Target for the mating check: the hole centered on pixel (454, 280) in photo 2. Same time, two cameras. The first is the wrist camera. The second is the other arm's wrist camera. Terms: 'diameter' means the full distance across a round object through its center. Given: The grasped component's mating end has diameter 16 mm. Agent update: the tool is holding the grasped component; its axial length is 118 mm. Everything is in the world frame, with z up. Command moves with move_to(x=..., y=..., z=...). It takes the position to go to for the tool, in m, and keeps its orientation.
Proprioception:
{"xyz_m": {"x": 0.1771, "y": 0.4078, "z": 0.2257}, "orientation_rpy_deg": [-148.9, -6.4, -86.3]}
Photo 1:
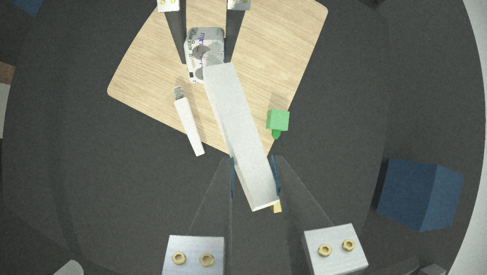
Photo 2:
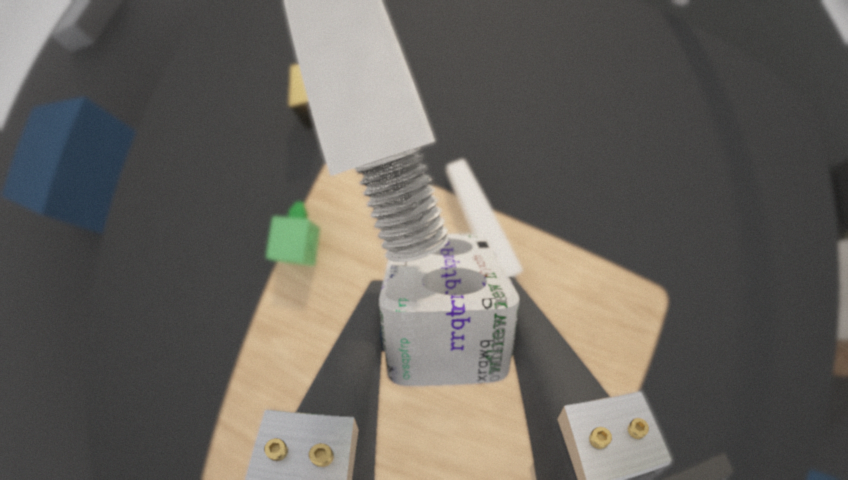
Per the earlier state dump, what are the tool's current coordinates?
{"x": 0.1771, "y": 0.4078, "z": 0.2257}

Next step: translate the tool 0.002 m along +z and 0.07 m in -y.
move_to(x=0.1771, y=0.3378, z=0.2277)

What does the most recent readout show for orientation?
[-148.9, -6.4, -86.3]
